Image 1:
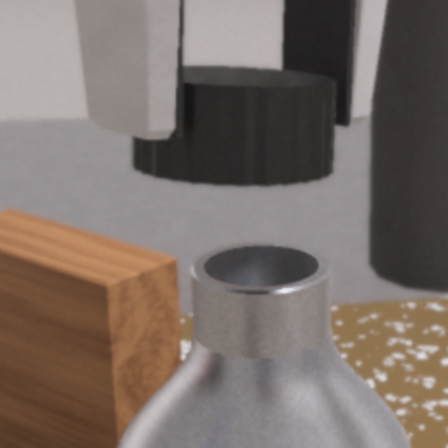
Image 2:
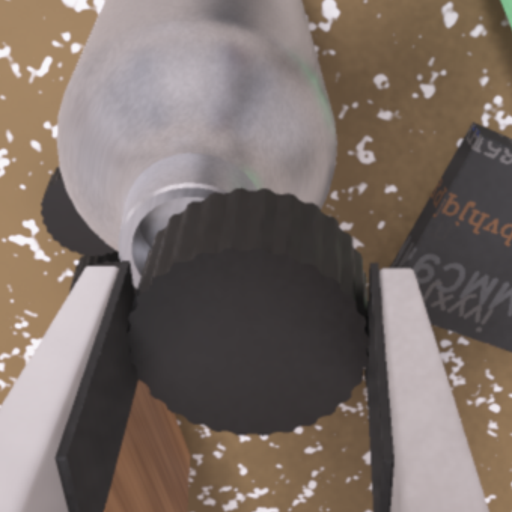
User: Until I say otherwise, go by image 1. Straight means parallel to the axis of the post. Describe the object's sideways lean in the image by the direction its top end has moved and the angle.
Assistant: Right, 2°

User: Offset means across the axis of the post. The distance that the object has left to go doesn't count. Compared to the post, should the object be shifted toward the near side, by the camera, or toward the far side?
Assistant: Toward the far side, 8.7 mm.

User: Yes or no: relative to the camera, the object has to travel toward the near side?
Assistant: No

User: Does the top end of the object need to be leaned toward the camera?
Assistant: Yes

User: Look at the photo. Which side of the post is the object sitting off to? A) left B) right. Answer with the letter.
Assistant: A

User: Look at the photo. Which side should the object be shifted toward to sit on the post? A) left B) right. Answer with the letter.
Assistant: B
